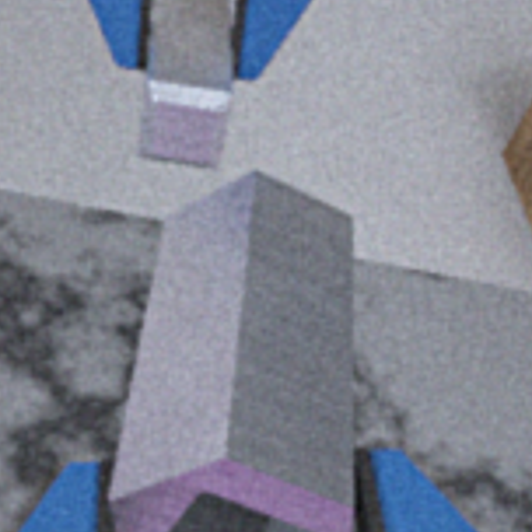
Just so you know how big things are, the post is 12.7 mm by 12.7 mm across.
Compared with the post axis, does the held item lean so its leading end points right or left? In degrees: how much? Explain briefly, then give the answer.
Leading end at x=260, y=256
30 mm back along its center line: x=244, y=426
If it were straight, that would be at x=269, y=414
The difference has a component of 24.8 px left
At about 9.22 px/mm, that's 24.8 / 9.22 = 2.7 mm
Its back end leans asin(2.7 / 30) = 5° that way, so its leading end points right
=> 5° right
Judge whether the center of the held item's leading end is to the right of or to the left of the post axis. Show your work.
Leading end at x=260, y=256, post at x=184, y=132
Gap along the axis ≈ 28.2 mm
Pushed straight on, it lands at x=254, y=148
Its miss has a component of 70.0 px right
Scale that way ≈ 6.81 px/mm
Offset = 70.0 / 6.81 = 10.3 mm
=> Right
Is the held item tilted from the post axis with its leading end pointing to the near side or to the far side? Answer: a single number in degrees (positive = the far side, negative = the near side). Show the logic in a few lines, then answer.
Leading end at x=260, y=256
30 mm back along its center line: x=244, y=426
If it were straight, that would be at x=269, y=414
The difference has a component of 13.3 px to the far side
At about 6.78 px/mm, that's 13.3 / 6.78 = 2.0 mm
Its back end leans asin(2.0 / 30) = 4° that way, so its leading end points to the near side
=> -4
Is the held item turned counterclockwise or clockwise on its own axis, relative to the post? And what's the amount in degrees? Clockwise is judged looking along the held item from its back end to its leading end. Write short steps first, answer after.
Across its leading end, its midline runs from x=171, y=216 to x=344, y=295
Matched to the post, that would run from x=163, y=238 to x=355, y=274
So it's rolled about 17° clockwise
=> 17° clockwise
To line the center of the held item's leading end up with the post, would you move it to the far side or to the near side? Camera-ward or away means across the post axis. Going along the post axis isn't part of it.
Near side
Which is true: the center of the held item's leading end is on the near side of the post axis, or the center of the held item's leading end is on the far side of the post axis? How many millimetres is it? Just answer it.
2.7 mm to the far side
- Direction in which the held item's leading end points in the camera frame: [0.09, -0.70, 0.71]
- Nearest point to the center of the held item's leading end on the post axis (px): x=179, y=240
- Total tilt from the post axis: 6°
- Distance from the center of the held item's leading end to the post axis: 10.6 mm
